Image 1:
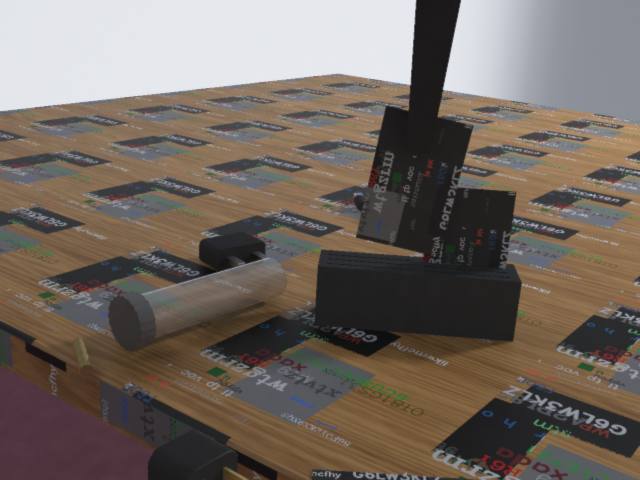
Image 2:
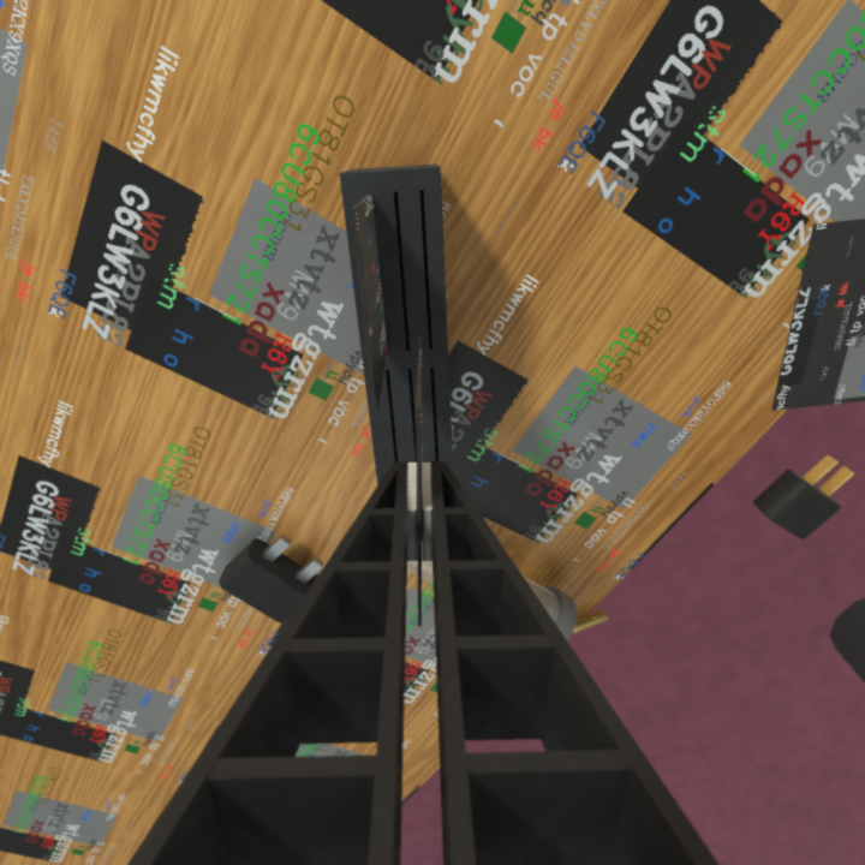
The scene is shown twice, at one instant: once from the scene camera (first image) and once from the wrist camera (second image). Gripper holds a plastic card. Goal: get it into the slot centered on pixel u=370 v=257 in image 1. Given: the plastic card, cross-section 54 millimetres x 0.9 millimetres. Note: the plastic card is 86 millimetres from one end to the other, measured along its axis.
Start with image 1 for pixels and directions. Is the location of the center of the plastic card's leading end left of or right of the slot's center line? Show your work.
Tip at (397, 247), slot at (370, 257)
Gap along the axis ≈ 12.7 mm
Pushed straight in, it lands at (395, 265)
Its miss has a component of 25.9 px right
Scale that way ≈ 1.55 px/mm
Offset = 25.9 / 1.55 = 16.7 mm
Answer: right
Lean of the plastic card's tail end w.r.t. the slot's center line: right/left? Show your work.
Tip at (397, 247)
50 mm back along its center line: (415, 172)
If it were straight, that would be at (404, 170)
The difference has a component of 11.5 px right
At about 1.63 px/mm, that's 11.5 / 1.63 = 7.1 mm
Its tail end leans asin(7.1 / 50) = 8° that way, so its tip points left
Answer: right
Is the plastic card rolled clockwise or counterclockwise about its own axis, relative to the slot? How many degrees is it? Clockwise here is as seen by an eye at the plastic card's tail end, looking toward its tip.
3° clockwise
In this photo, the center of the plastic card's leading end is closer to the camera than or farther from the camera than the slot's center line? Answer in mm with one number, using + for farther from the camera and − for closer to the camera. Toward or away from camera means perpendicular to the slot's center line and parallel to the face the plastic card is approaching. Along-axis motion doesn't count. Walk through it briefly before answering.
Image 1: tip at (397, 247), slot at (370, 257)
Image 2: tip at (420, 408), slot at (393, 433)
Let g be the gap along the axis, d the offset away from image 1's camera, and s the offset to the right in image 1
s ≈ 16.8 mm
In image 1 it looks 8.0 mm out along the axis: 0.94 g + 0.34 d - 0.01 s = 8.0
In image 2 it looks 9.2 mm across the axis (right is positive): -0.99 d - 0.12 s = 9.2
Solving: g = 12.8 mm, d = -11.3 mm
Answer: -11.3
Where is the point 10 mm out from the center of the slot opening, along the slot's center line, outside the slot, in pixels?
(371, 243)
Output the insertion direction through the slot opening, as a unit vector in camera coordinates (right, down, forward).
[-0.06, 0.94, 0.32]
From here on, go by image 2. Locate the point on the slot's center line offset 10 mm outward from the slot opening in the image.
(392, 445)
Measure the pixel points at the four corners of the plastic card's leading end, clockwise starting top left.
(419, 338), (421, 338), (422, 471), (419, 471)
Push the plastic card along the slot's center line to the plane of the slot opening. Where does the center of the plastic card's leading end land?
(420, 394)
